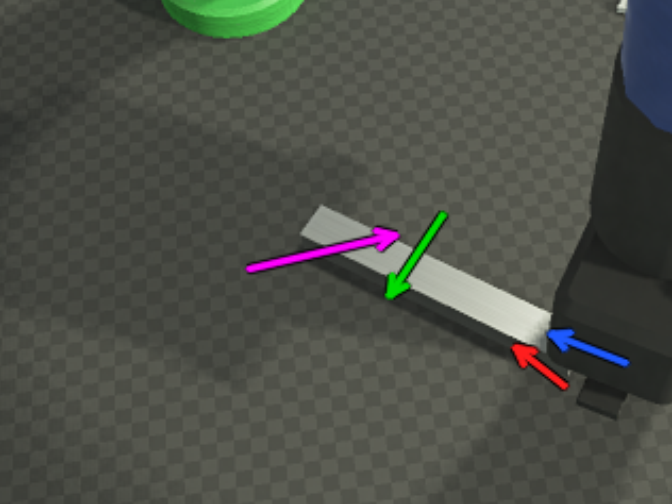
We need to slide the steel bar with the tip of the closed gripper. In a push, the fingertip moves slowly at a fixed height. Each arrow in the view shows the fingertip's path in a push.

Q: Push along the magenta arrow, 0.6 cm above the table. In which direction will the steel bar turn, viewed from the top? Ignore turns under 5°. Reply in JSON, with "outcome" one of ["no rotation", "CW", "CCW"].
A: {"outcome": "CW"}
